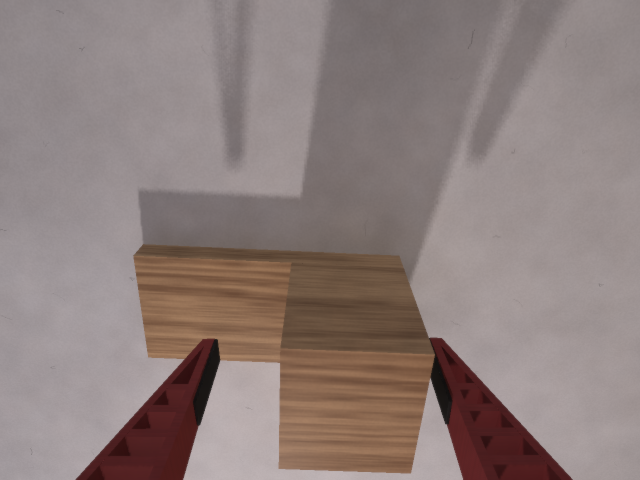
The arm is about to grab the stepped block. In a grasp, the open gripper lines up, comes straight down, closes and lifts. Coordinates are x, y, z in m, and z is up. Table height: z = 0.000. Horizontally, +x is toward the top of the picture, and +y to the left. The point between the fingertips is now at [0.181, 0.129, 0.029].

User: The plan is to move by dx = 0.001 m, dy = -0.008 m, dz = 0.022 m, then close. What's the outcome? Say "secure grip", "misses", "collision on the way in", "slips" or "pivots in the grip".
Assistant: secure grip

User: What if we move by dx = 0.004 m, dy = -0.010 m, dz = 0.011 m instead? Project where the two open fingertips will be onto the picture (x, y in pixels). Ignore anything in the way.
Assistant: [239, 362] and [463, 361]

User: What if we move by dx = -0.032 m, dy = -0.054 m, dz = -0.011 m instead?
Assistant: [363, 395] and [543, 394]

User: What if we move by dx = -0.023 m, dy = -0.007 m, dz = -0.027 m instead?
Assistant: [253, 352] and [422, 352]

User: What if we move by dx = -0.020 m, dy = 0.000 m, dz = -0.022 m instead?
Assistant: [234, 354] and [409, 353]
